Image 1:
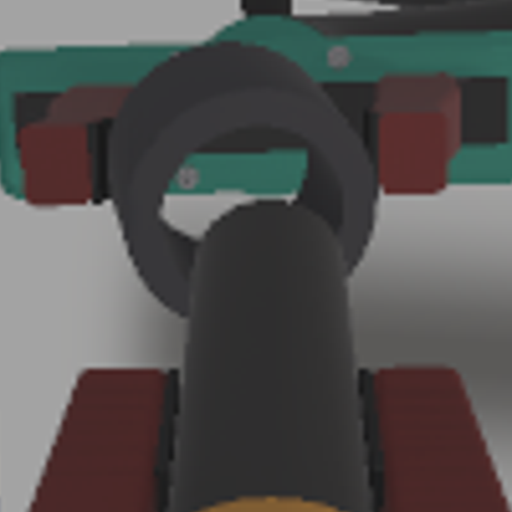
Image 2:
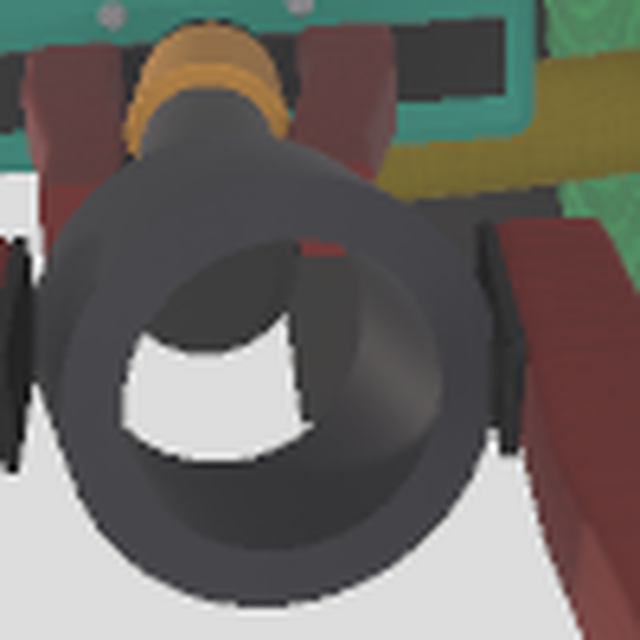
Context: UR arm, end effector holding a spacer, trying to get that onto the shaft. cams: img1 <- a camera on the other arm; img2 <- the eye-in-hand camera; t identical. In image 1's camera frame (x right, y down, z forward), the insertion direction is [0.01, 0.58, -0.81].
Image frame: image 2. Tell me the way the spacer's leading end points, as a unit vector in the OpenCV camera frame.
[-0.23, -0.27, 0.93]
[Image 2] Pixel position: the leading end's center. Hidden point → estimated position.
(227, 328)
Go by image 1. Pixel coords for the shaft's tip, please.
(269, 262)
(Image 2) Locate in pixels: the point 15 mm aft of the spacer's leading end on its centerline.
(272, 382)
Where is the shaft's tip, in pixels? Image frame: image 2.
(204, 272)
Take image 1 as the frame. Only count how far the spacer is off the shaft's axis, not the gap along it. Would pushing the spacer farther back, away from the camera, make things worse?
Yes
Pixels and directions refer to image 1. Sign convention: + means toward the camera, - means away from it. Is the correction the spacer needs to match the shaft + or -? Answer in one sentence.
The correction is +.
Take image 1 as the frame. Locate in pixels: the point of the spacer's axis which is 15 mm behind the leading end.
(230, 173)
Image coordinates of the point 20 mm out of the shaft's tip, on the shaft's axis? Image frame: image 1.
(269, 194)
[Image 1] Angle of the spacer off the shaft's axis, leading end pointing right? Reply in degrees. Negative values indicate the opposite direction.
13
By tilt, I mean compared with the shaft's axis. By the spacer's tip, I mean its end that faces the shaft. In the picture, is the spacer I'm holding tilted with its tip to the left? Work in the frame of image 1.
No
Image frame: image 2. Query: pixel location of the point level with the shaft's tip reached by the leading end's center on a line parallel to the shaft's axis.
(226, 281)
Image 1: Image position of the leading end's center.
(253, 217)
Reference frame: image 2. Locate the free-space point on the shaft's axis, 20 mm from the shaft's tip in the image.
(202, 337)
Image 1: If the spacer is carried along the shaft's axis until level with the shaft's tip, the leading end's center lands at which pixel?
(252, 269)
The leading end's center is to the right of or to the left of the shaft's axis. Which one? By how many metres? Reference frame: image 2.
right, 0.0021 m
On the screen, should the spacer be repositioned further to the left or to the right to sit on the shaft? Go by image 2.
It should be repositioned further to the left.
